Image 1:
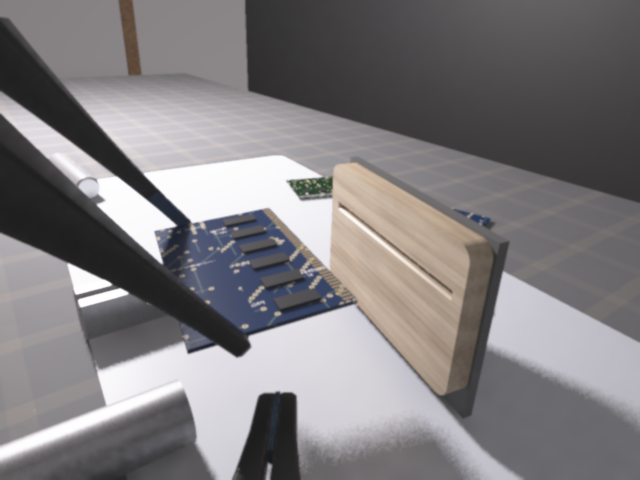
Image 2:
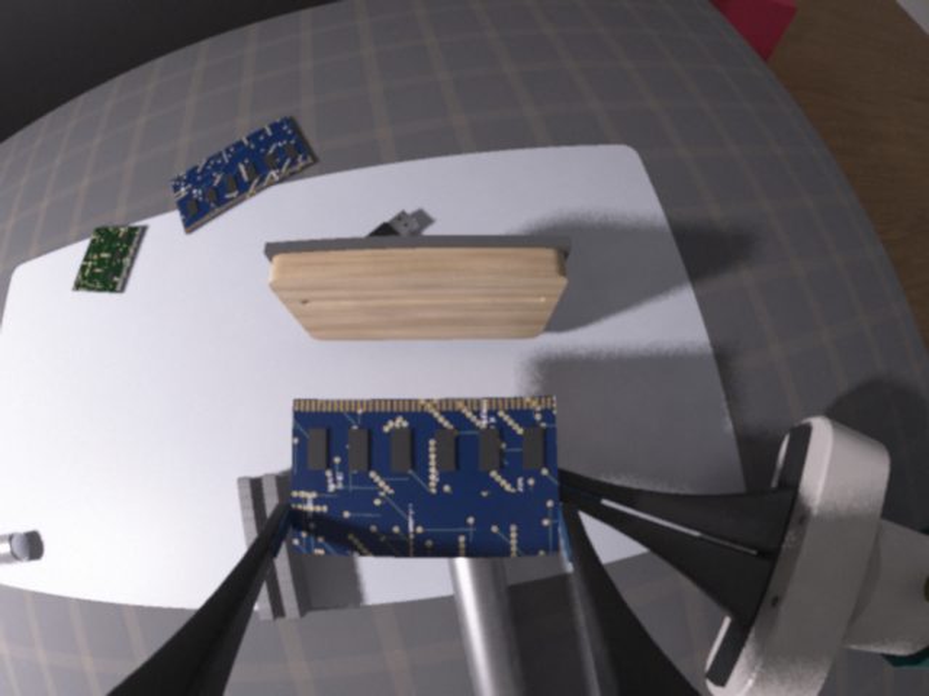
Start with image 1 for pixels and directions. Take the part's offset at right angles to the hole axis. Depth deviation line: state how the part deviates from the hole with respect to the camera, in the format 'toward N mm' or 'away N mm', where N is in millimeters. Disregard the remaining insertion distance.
toward 3.3 mm
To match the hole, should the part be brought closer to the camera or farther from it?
Farther
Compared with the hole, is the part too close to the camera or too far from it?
Too close
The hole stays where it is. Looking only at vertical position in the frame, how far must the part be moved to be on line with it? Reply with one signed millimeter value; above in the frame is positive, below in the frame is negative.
-4.1 mm
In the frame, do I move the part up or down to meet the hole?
down
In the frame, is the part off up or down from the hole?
up
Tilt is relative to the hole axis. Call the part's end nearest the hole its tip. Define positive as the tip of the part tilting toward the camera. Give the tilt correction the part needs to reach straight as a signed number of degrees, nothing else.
-2
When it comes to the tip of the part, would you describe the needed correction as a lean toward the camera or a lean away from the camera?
Away
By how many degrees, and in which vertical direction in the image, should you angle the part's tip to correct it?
4° down
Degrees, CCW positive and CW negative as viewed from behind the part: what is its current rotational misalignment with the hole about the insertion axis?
2°
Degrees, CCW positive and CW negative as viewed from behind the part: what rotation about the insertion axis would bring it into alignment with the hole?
-2°
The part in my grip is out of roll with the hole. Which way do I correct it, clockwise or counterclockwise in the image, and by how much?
Clockwise, by 2°.
